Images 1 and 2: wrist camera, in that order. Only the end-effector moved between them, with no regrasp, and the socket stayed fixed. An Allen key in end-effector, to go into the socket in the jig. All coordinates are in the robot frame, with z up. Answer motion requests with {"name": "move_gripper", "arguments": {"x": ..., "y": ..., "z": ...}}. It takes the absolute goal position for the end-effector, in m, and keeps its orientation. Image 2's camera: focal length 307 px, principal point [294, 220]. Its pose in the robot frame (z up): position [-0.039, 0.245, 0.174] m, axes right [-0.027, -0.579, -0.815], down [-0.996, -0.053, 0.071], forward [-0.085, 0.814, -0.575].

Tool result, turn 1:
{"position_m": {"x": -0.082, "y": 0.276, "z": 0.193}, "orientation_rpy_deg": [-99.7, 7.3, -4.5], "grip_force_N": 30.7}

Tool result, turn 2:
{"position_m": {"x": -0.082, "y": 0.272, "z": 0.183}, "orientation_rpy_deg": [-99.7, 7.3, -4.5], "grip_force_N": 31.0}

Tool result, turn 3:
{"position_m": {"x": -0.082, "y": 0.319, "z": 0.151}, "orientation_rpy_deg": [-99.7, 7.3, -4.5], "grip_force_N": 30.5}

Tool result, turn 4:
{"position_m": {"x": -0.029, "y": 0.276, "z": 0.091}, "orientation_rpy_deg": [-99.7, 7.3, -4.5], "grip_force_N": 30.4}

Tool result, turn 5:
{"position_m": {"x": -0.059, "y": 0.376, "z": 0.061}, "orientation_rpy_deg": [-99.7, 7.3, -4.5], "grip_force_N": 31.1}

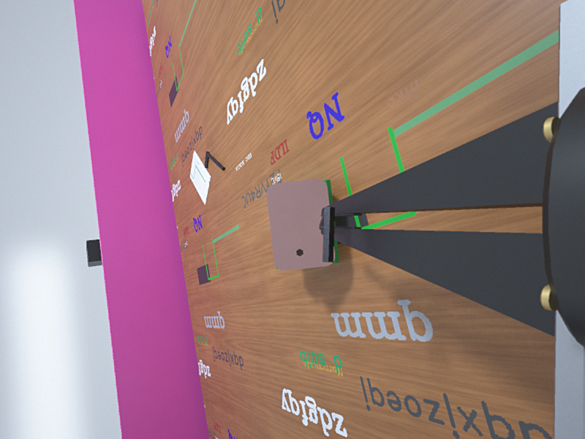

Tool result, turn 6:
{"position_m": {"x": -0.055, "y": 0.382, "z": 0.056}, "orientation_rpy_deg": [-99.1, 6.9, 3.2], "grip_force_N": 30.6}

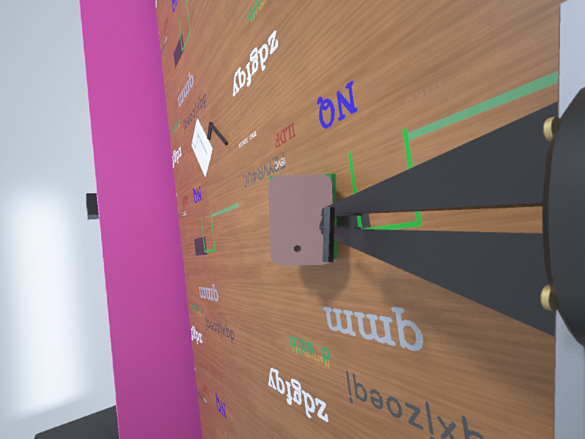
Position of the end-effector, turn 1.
{"x": -0.082, "y": 0.276, "z": 0.193}
